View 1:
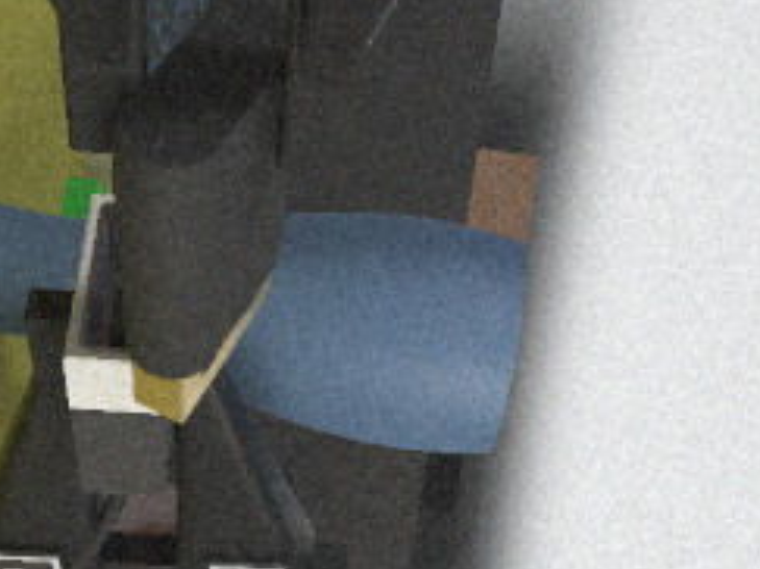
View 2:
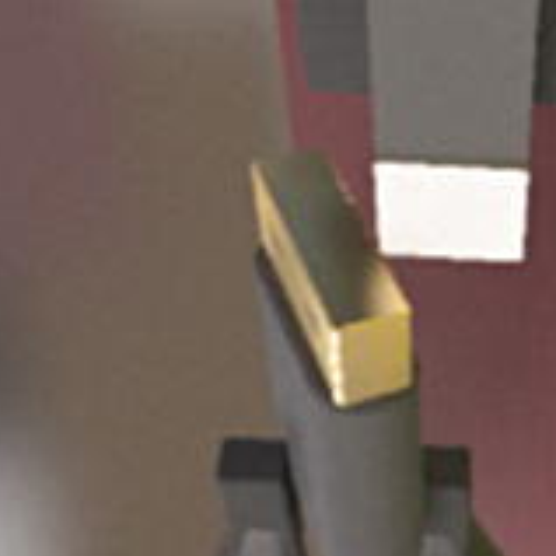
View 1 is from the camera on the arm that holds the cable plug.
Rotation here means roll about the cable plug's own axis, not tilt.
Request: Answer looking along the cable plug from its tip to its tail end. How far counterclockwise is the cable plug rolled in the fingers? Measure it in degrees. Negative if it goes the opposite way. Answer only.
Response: 25
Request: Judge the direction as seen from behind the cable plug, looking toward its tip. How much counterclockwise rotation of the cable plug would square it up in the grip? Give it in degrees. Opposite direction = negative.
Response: 25
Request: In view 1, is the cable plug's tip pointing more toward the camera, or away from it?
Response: away
